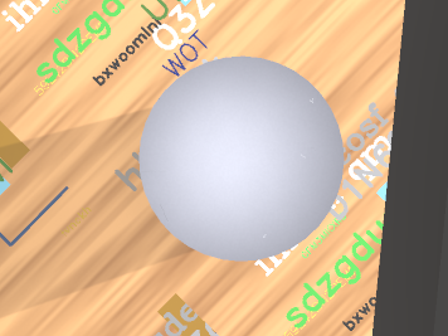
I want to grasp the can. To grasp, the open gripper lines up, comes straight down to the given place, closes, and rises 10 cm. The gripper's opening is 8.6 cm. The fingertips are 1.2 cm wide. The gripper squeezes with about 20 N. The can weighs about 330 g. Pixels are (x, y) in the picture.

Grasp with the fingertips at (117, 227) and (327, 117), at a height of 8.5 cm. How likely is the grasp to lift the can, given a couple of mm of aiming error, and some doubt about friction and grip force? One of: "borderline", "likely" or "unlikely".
likely
